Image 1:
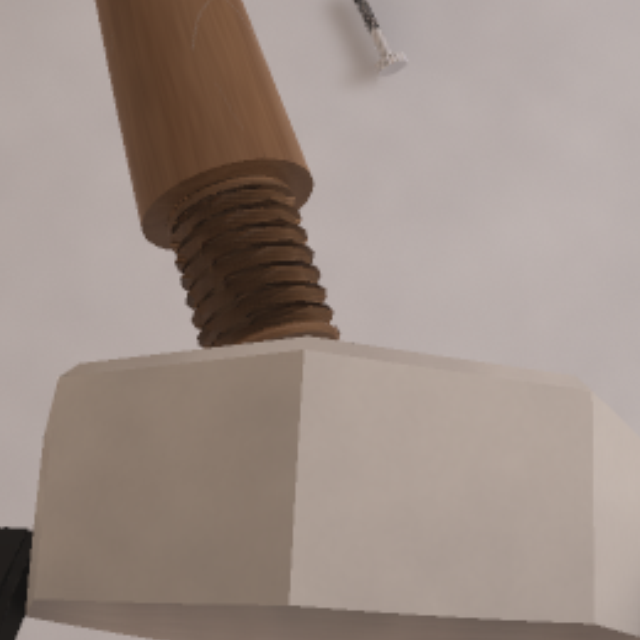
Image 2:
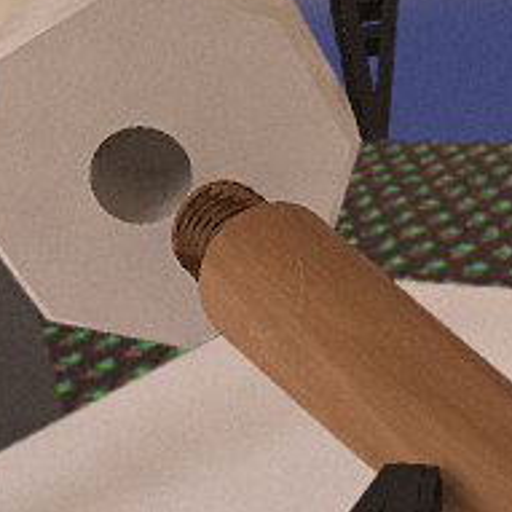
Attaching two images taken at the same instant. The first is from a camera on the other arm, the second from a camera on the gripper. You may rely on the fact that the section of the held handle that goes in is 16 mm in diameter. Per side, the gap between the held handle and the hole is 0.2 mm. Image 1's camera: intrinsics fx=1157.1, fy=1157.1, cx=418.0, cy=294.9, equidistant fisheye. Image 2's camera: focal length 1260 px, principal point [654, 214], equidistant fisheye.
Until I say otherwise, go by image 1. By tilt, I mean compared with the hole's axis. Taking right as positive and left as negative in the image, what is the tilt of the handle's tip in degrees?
21°

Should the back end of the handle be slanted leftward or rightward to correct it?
It should be slanted rightward.

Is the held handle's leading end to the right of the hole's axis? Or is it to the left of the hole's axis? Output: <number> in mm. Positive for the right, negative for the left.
-10.5

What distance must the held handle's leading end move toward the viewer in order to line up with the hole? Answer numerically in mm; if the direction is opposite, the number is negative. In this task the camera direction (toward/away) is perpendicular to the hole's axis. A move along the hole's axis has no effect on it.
7.5
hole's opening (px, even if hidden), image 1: [368, 433]
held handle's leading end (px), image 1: [275, 359]
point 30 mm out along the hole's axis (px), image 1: [380, 174]
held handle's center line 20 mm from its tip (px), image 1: [228, 206]
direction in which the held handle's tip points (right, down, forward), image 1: [0.33, 0.89, -0.33]
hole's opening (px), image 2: [140, 176]
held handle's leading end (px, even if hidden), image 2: [218, 228]
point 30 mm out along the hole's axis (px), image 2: [131, 263]
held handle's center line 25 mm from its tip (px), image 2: [285, 288]
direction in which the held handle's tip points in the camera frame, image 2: [-0.64, -0.32, 0.70]
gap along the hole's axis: 9.8 mm
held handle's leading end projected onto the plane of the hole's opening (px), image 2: [217, 201]
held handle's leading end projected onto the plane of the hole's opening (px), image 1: [269, 444]

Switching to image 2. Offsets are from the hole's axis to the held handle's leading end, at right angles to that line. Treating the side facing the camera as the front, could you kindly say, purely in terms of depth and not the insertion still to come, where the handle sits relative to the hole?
Behind it

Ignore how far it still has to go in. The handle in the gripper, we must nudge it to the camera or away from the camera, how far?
To the camera, 3.7 mm.
